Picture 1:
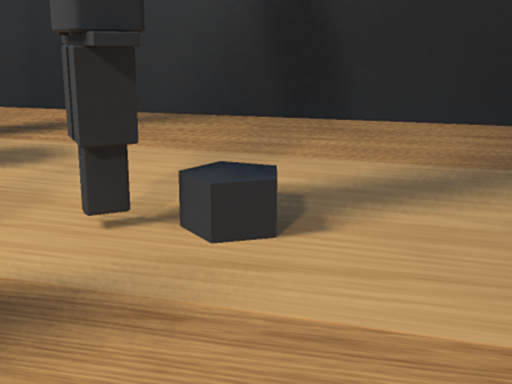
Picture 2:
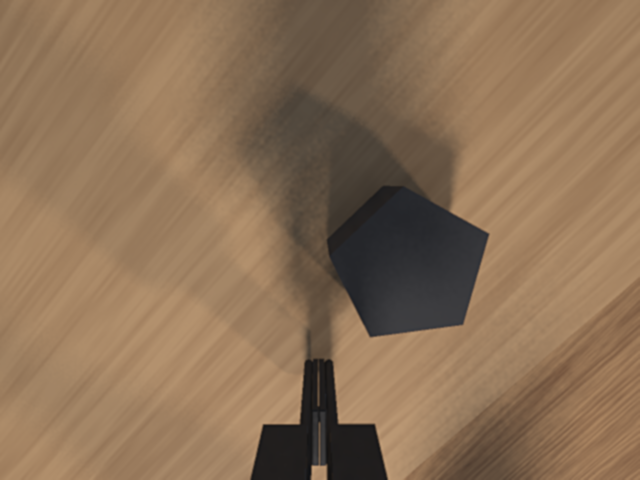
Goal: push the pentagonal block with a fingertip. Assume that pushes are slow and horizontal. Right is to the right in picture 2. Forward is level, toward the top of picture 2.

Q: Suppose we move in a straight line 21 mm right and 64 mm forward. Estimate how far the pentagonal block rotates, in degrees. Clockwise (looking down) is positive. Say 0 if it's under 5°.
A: 26

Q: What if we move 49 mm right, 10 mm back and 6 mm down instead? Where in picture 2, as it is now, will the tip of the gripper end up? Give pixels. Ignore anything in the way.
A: [420, 391]

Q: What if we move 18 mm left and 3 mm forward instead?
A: [278, 374]

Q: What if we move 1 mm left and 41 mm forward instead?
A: [316, 295]

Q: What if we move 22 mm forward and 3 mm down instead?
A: [319, 333]

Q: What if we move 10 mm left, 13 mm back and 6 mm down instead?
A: [298, 397]
